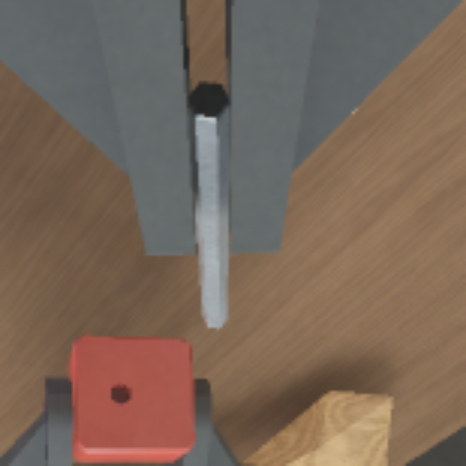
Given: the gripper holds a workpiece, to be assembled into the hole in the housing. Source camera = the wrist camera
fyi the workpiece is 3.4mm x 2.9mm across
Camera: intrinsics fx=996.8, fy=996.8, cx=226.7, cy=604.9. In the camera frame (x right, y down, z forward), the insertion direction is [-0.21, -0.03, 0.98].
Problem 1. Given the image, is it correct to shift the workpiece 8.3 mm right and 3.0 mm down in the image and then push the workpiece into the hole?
Not yet. That move goes the wrong way. Swing the workpiece's rear end 12 deg right, pivoting on its tip. Turn it 20 deg clockwise, as seen from its rear end. Shift the workpiece 8.3 mm left and 3.0 mm down in the image. Then slide it straight in.
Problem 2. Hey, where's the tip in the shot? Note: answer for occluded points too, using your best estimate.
(214, 318)
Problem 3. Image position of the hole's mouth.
(120, 393)
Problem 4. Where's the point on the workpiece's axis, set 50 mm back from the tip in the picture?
(210, 169)
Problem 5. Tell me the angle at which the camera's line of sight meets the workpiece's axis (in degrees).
15 deg
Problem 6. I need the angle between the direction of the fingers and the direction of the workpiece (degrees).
18 deg
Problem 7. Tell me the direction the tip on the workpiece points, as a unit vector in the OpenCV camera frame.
[0.00, -0.02, 1.00]
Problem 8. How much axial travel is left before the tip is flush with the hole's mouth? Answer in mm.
Hard to tell when looking along the axis: probably 30 to 50 mm. A look from the side would help.
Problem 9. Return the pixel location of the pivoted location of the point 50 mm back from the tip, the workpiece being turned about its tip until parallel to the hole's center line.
(325, 180)
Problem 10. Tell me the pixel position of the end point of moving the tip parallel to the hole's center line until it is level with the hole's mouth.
(165, 379)
